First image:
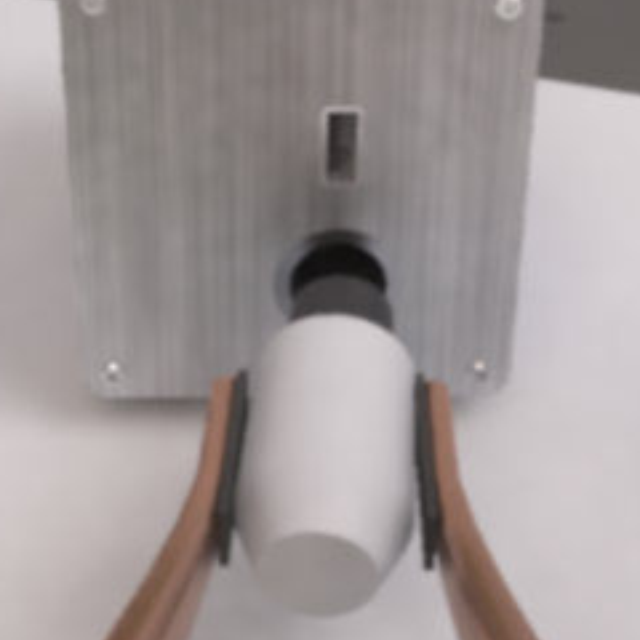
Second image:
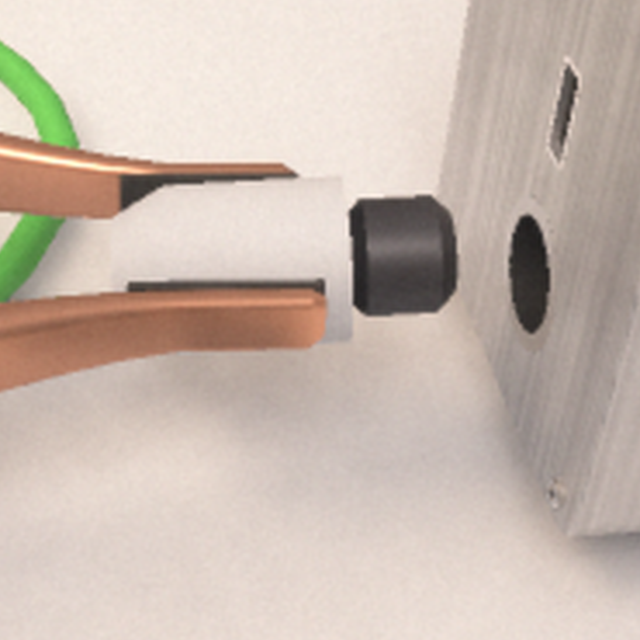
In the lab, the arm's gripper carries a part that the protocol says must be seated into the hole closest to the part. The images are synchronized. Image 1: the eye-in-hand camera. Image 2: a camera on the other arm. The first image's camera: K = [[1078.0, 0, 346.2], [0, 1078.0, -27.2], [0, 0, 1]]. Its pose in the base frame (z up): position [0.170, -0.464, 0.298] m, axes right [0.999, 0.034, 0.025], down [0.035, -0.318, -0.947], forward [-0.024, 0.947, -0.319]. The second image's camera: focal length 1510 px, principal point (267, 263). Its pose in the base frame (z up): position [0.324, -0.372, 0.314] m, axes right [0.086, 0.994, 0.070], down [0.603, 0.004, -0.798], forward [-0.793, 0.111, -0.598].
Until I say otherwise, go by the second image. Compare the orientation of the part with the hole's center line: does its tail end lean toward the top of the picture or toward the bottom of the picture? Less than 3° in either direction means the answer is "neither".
neither
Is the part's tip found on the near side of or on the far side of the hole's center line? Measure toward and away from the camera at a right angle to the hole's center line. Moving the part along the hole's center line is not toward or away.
near side
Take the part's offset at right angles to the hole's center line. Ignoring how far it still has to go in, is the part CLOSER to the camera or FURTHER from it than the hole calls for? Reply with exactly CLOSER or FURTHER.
CLOSER
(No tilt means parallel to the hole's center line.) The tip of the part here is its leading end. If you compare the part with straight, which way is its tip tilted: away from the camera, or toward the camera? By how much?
Toward the camera, 7.9 degrees
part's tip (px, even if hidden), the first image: (343, 306)
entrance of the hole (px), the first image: (338, 285)
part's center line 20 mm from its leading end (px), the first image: (333, 410)
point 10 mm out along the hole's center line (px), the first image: (340, 324)
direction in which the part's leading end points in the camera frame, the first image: [0.06, -0.41, 0.91]
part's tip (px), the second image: (451, 252)
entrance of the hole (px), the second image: (528, 273)
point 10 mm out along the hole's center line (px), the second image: (457, 276)
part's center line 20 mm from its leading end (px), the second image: (299, 261)
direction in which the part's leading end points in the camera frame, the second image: [1.00, -0.06, 0.03]
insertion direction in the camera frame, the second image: [0.99, -0.04, 0.17]
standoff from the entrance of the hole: 11.5 mm
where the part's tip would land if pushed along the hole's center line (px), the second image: (535, 249)
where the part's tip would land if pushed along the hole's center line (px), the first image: (340, 262)
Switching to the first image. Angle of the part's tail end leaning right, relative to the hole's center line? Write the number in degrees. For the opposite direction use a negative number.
-5.9
